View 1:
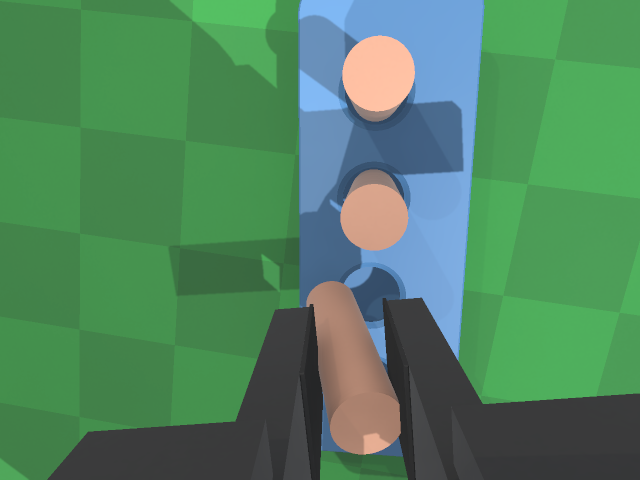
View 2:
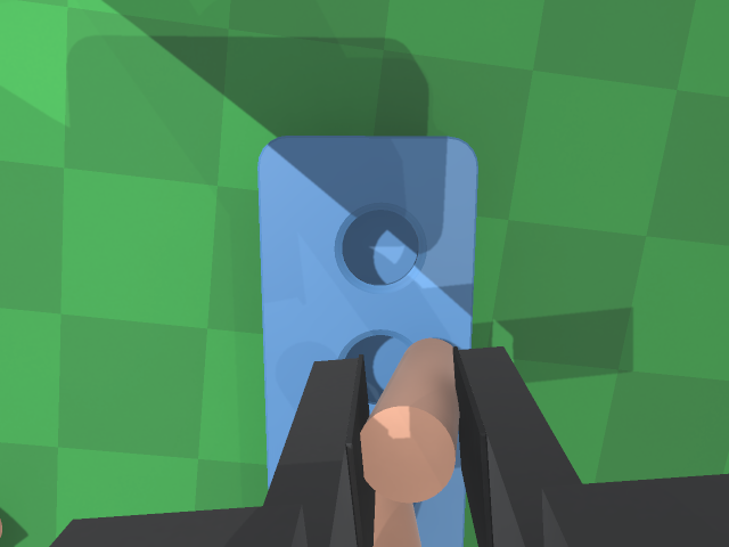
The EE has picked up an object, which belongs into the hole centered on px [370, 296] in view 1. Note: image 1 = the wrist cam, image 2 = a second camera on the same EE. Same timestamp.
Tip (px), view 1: (330, 303)
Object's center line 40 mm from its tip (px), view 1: (364, 415)
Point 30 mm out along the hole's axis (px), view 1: (370, 350)
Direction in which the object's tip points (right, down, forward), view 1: [-0.12, -0.32, 0.94]
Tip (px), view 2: (431, 369)
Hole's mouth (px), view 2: (379, 372)
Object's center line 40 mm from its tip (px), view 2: (407, 448)
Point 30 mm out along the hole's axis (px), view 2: (393, 448)
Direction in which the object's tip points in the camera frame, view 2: [0.17, -0.08, 0.98]
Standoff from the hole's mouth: 2.5 mm
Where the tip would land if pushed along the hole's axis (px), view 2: (429, 364)
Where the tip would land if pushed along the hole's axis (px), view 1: (331, 300)
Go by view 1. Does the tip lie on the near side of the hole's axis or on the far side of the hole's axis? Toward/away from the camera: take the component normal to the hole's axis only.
Far side
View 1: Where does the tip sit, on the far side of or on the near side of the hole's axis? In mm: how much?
Far side, 2.4 mm
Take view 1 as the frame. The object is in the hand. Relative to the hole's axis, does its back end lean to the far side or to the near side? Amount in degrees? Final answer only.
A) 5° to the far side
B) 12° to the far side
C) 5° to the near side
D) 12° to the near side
A
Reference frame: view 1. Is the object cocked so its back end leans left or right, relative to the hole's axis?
Right
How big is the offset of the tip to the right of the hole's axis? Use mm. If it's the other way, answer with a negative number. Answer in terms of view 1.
-9.4
